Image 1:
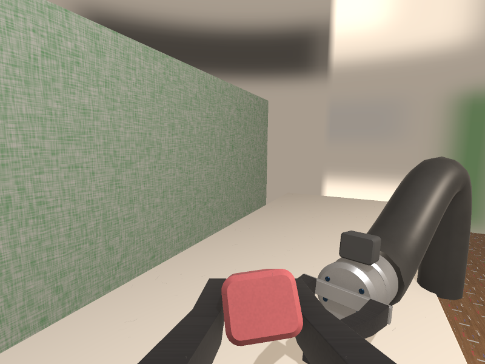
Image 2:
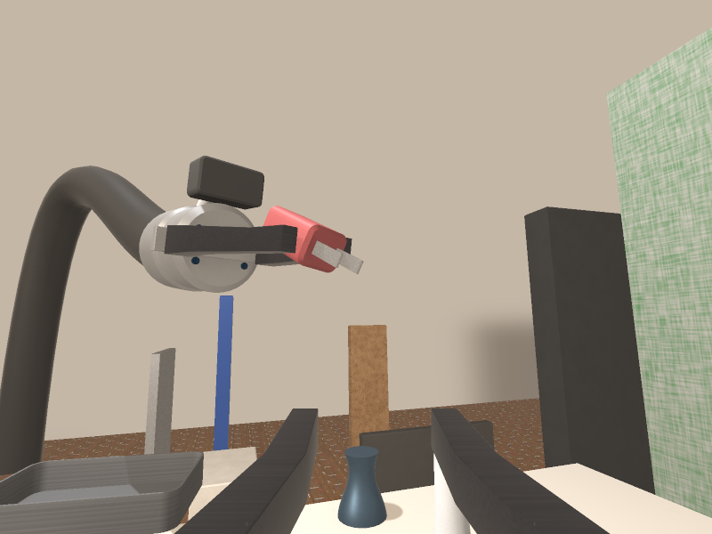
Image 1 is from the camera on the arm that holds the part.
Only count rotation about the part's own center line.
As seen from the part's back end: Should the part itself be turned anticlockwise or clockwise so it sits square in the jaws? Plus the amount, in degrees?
Clockwise, 8°

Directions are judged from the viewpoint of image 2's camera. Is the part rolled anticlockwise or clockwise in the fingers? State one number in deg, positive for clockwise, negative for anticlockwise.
8

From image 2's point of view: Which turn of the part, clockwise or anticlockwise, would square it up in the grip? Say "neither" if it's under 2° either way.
Anticlockwise
